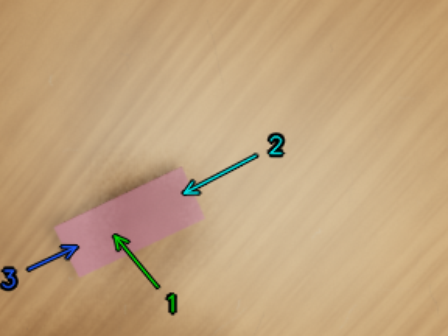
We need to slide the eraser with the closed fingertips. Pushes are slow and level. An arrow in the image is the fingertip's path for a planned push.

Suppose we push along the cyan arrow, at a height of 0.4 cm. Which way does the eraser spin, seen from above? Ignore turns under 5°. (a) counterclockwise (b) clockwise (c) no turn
c
